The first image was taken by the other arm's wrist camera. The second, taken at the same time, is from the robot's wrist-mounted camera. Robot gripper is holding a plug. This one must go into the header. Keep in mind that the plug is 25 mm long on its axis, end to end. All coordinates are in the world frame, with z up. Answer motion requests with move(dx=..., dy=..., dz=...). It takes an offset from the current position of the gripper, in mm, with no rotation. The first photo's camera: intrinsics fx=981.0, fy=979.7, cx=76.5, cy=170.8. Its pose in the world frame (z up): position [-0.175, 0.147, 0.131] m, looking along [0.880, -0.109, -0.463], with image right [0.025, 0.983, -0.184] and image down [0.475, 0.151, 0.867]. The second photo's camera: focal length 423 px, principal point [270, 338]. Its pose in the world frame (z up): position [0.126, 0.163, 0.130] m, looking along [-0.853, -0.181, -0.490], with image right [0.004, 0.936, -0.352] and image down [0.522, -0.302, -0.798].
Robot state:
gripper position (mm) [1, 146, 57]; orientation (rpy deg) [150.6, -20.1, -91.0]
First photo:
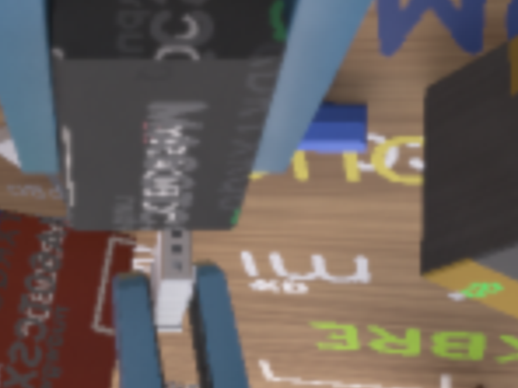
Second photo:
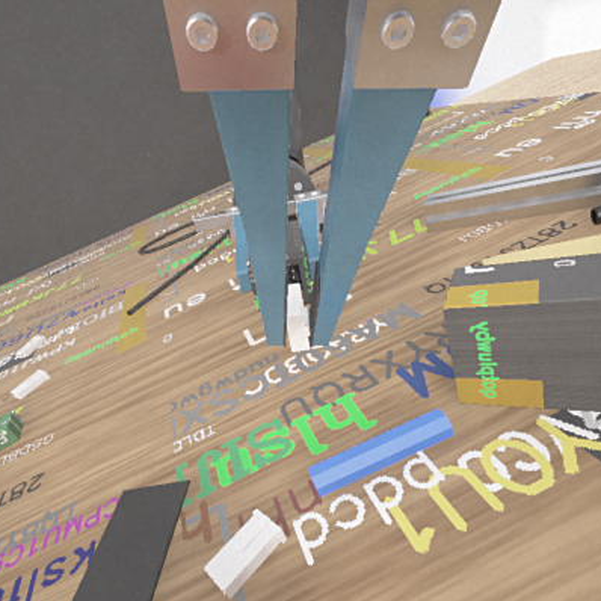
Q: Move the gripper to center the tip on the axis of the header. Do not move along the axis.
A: move(dx=0, dy=0, dz=-3)
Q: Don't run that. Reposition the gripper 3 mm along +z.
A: move(dx=0, dy=0, dz=3)
